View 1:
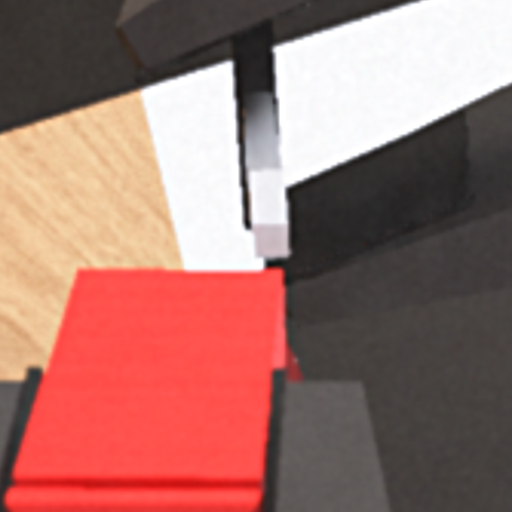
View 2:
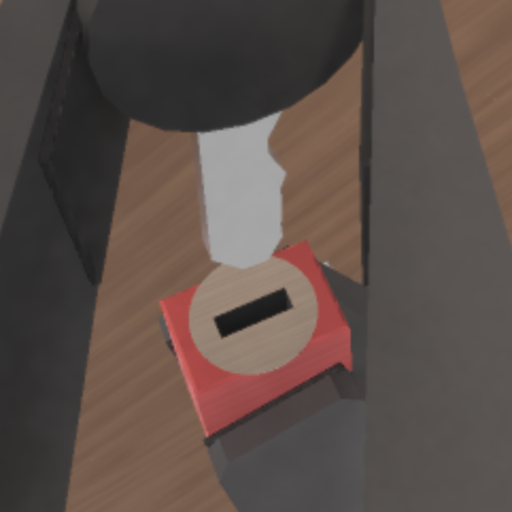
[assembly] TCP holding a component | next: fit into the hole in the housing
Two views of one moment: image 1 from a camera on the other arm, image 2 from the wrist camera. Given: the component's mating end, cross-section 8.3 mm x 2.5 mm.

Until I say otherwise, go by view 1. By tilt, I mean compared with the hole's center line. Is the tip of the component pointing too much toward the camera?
Yes
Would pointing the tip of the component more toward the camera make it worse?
Yes
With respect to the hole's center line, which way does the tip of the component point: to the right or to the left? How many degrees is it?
right, 5°
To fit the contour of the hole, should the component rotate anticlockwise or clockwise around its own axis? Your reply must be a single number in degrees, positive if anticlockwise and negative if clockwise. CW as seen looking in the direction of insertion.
1
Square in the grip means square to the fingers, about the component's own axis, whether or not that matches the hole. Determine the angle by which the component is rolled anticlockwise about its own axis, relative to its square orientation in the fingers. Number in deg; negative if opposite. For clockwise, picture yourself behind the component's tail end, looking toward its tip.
25
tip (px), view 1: [271, 239]
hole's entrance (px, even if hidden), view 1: [190, 391]
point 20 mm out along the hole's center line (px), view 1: [216, 239]
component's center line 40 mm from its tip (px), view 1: [251, 71]
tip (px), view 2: [250, 254]
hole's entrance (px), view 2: [253, 312]
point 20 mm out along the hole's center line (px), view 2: [236, 222]
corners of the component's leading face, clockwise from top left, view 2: [234, 249], [258, 240], [267, 260], [242, 269]
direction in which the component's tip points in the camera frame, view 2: [-0.05, 0.73, 0.69]
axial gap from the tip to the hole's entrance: 20.1 mm
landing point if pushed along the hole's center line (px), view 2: [266, 343]
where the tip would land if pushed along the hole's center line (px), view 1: [253, 392]
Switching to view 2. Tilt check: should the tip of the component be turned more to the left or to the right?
right
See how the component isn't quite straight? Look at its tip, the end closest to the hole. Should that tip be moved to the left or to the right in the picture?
Right
